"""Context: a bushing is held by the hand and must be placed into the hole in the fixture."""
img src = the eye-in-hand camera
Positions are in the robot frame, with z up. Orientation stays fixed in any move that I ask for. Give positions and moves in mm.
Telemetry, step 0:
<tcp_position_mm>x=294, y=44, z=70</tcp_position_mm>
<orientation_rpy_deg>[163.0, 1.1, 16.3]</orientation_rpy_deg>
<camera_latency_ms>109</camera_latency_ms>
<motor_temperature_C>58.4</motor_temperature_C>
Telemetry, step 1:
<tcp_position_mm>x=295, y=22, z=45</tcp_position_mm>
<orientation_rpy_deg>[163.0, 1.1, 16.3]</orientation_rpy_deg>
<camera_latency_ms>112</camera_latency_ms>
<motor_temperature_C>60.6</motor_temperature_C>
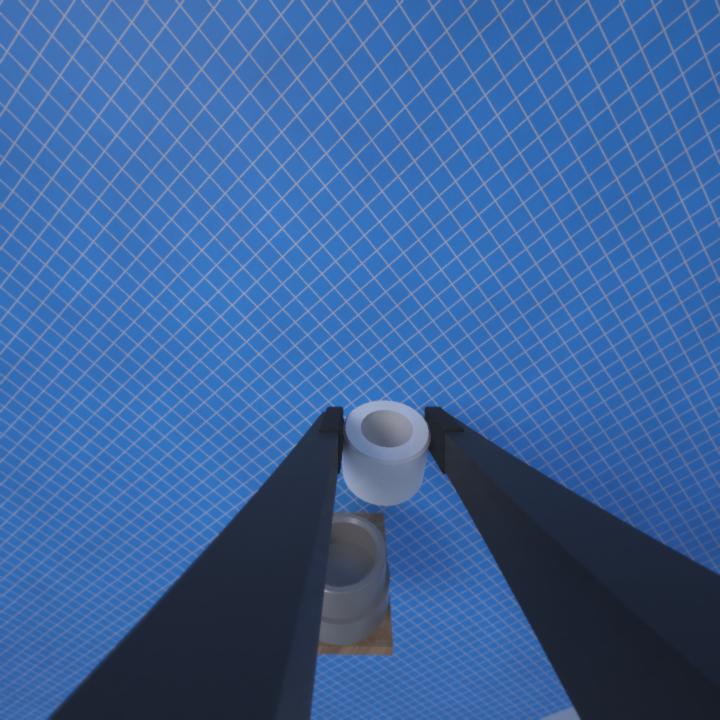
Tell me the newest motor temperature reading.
60.6 C
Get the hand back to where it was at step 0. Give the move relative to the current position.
x=-1, y=22, z=25
